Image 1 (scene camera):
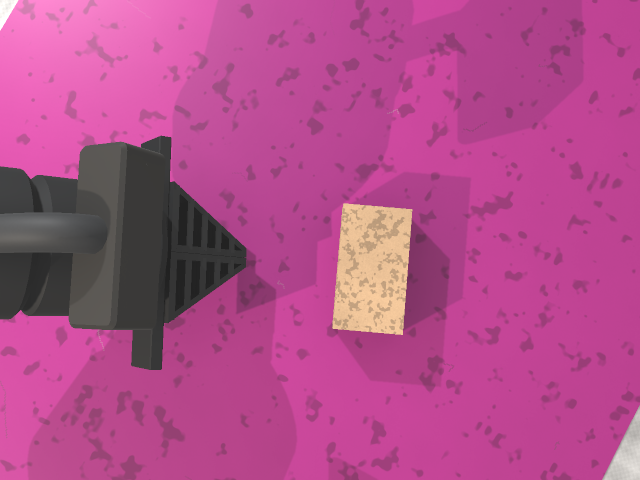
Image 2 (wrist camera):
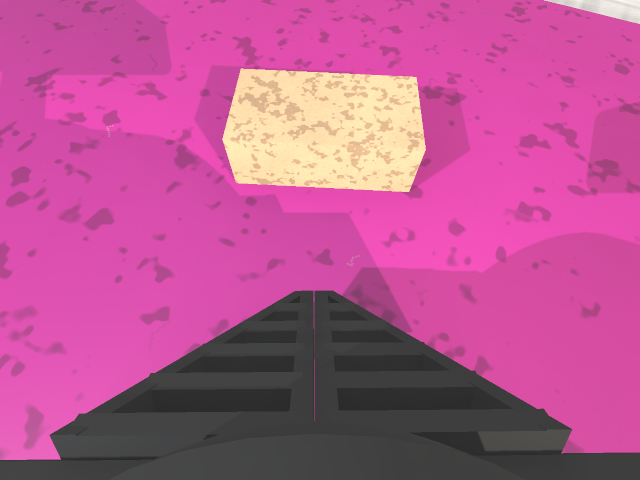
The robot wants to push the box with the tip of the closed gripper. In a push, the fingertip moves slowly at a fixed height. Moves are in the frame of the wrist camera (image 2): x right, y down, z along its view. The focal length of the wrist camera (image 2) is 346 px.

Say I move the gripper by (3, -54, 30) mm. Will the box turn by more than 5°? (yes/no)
no
